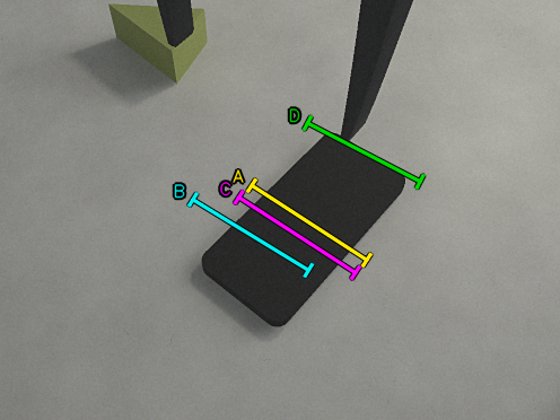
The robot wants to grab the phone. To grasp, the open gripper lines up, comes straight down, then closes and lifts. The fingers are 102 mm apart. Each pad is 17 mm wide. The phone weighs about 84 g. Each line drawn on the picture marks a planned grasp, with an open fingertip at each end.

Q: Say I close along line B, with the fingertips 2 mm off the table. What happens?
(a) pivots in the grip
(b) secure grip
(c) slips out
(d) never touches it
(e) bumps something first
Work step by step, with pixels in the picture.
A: Open fingertips: [192, 199] and [308, 270]
Way in: a finger hits the phone at [315, 259].
Answer: e
